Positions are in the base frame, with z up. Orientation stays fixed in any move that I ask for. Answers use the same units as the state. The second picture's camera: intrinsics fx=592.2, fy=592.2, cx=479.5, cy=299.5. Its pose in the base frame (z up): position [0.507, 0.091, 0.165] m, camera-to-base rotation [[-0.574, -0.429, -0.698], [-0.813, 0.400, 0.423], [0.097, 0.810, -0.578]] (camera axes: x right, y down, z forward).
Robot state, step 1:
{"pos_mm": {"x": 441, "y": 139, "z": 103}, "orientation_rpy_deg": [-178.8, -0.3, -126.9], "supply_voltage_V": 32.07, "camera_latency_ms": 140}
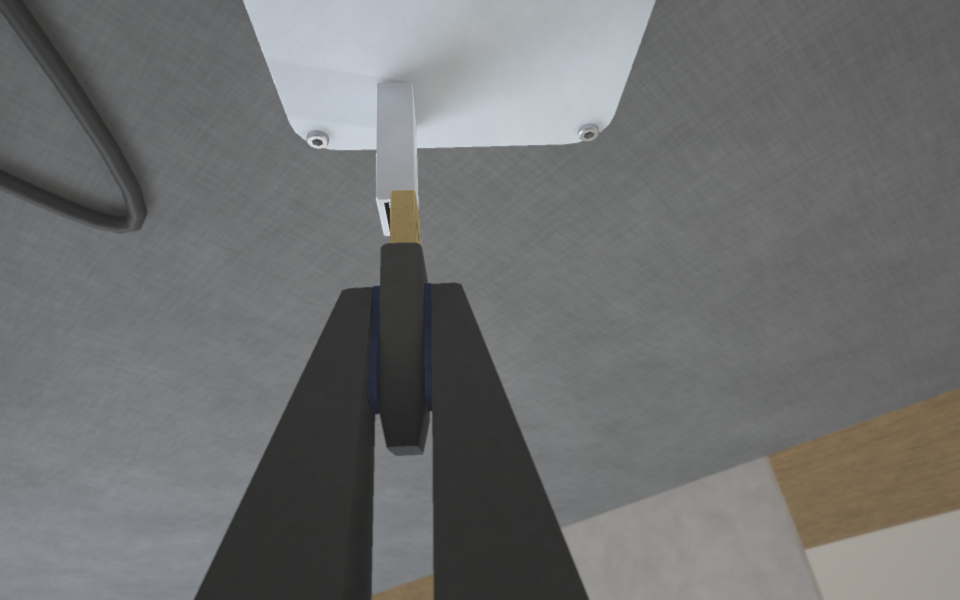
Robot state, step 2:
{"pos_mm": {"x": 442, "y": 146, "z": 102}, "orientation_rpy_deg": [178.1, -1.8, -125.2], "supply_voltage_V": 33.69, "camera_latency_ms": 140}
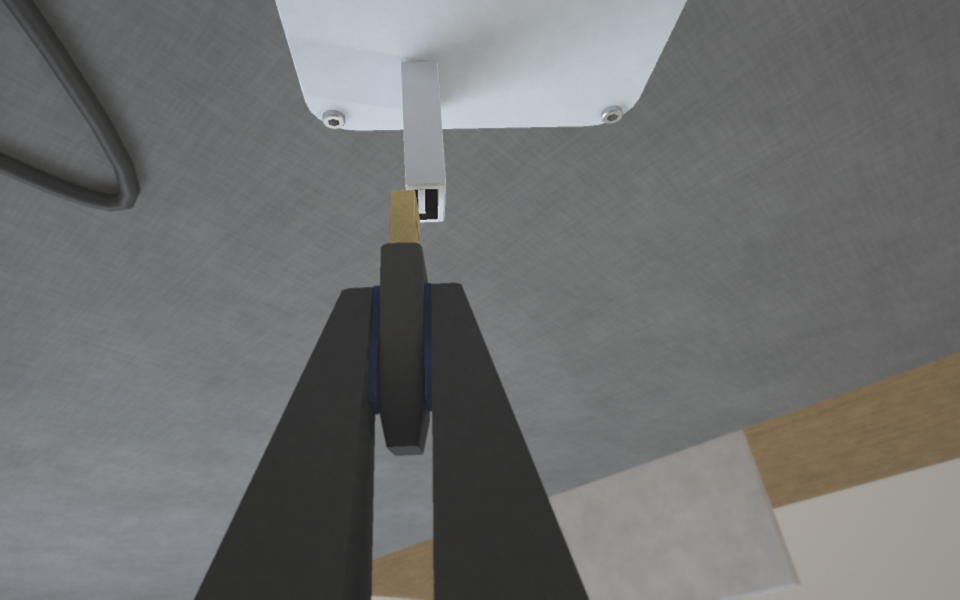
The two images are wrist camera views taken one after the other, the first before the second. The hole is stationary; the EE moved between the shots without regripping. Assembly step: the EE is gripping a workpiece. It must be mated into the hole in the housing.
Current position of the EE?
{"x": 442, "y": 146, "z": 102}
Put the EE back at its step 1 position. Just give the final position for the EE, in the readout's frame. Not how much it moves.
{"x": 441, "y": 139, "z": 103}
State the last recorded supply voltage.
33.69 V
